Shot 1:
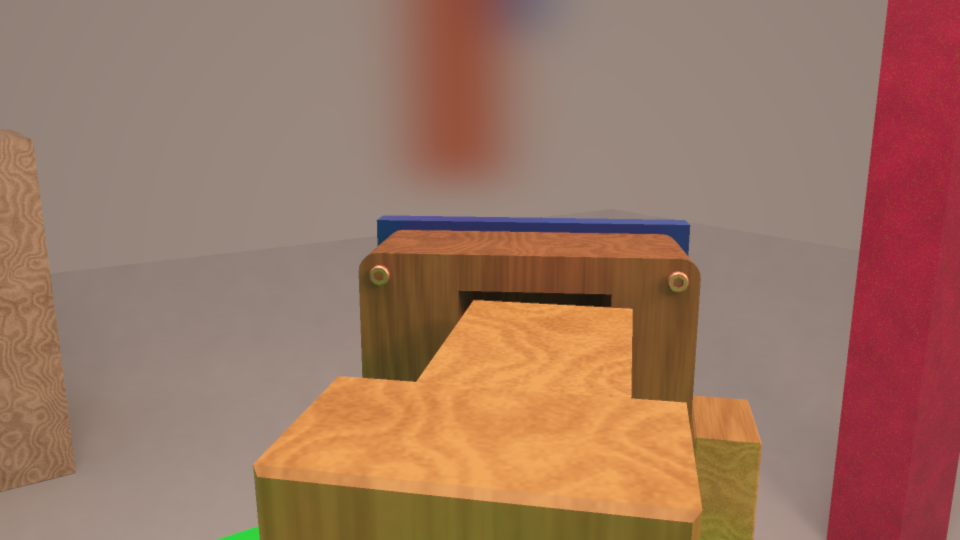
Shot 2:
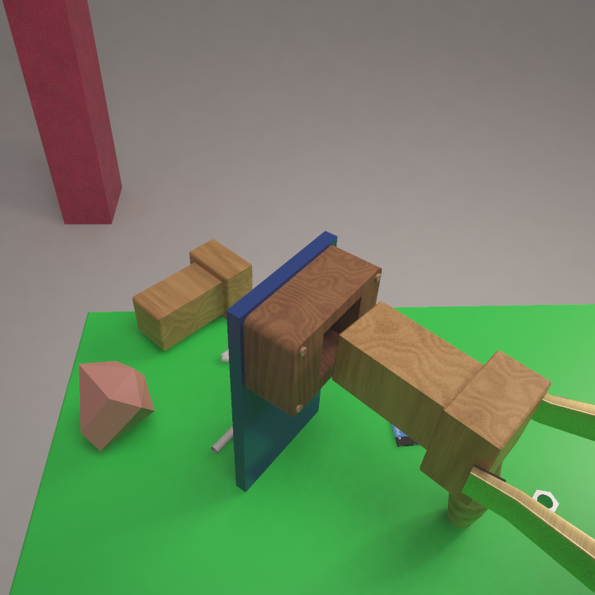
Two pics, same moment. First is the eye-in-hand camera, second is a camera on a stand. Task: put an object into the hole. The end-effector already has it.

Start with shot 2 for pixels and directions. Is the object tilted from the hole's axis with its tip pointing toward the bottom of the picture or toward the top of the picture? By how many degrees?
Up, 6 deg
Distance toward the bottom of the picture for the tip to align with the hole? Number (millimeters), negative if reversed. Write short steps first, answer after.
Tip at (355, 339), hole at (340, 338)
Gap along the axis ≈ 7.1 mm
Pushed straight in, it lands at (344, 333)
Its miss has a component of 5.7 px toward the top of the picture
Scale that way ≈ 1.77 px/mm
Offset = 5.7 / 1.77 = 3.2 mm
So: 3.2
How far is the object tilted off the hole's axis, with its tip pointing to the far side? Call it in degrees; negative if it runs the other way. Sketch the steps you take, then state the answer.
If it were straight, the object would be seen about 72° from end-on
It's seen about 70° from end-on
Its tail end leans 72 - 70 = 2° to the near side, so its tip points to the far side
So: 2
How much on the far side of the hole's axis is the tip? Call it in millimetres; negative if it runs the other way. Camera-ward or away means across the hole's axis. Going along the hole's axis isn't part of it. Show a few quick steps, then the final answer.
Shot 2: tip at (355, 339), hole at (340, 338)
Shot 1: tip at (550, 376), hole at (533, 365)
Let g be the gap along the axis, d the offset away from shot 2's camera, and s the offset downward in shot 2
s ≈ -3.2 mm
In shot 2 it looks 7.7 mm out along the axis: 0.95 g + 0.33 d = 7.7
In shot 1 it looks 4.4 mm across the axis (right is positive): 0.69 d - 0.72 s = 4.4
Solving: g = 7.1 mm, d = 3.0 mm
So: 3.0
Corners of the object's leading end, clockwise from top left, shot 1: (479, 303), (627, 311), (620, 448), (480, 435)
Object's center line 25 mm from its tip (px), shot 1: (537, 422)
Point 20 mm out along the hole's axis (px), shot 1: (530, 395)
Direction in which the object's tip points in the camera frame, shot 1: [0.20, -0.25, 0.95]
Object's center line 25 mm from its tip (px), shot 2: (391, 364)
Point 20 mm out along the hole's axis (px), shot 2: (370, 354)
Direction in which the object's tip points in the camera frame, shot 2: [-0.73, -0.50, 0.45]
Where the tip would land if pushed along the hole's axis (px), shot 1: (550, 366)
